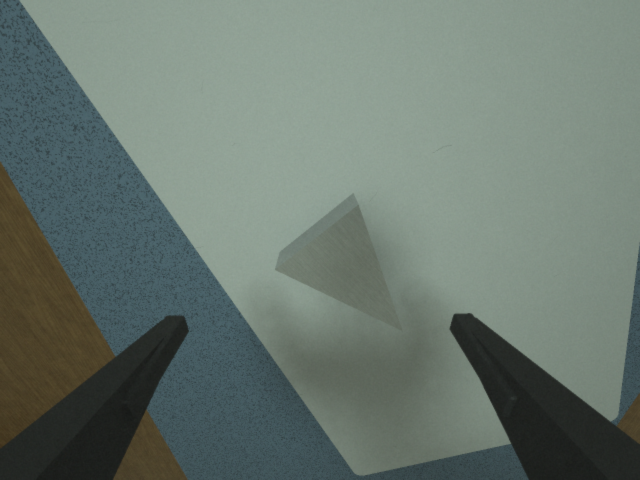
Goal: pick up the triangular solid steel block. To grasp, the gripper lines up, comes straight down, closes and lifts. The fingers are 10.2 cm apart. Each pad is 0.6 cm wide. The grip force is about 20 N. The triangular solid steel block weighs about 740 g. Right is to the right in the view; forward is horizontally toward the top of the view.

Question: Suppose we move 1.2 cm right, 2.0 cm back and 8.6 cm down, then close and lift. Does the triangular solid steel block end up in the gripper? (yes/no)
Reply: yes

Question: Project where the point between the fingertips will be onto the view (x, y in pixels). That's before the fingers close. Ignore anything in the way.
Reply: (336, 257)
